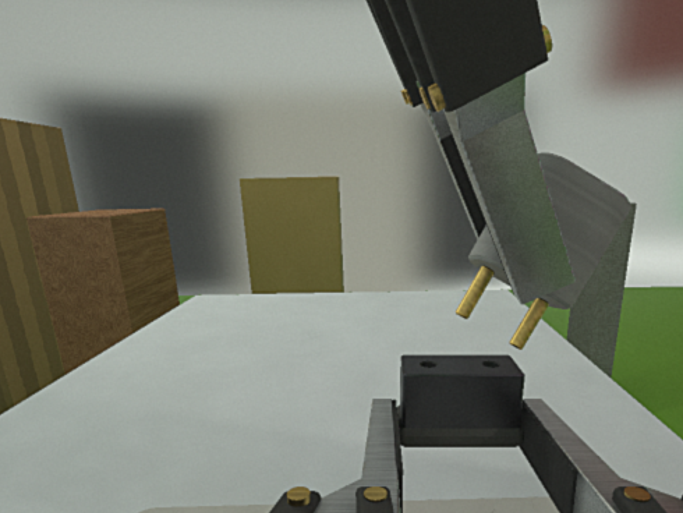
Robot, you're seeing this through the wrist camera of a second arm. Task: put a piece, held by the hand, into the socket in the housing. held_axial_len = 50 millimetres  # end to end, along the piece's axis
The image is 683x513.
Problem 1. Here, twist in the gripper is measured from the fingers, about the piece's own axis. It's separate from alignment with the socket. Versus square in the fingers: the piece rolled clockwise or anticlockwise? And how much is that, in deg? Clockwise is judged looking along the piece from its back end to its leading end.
Clockwise, 10°

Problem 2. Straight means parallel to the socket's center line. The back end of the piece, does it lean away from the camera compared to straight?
Yes

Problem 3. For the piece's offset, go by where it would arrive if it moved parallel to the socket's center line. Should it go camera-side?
Yes.

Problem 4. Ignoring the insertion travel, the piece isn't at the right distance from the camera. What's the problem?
It's too far from the camera.

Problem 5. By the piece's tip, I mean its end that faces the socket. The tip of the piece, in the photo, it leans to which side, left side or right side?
left

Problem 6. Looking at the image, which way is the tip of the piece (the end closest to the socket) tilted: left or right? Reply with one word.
left

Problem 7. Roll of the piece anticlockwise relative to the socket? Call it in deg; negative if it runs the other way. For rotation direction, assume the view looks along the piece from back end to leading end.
-1

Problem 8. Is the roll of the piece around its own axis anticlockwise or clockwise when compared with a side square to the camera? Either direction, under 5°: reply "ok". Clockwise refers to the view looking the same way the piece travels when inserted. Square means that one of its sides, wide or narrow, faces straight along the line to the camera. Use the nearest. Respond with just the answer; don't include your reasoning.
Anticlockwise
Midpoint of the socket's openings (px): (459, 364)
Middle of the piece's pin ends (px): (488, 331)
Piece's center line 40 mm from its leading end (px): (557, 213)
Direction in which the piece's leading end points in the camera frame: [-0.49, 0.87, 0.08]
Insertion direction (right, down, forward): [0.00, 0.95, 0.30]
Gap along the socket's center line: 10.3 mm
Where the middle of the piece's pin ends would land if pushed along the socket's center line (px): (485, 363)
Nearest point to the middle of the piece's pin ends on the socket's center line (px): (461, 332)
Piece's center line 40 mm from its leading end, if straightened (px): (498, 192)
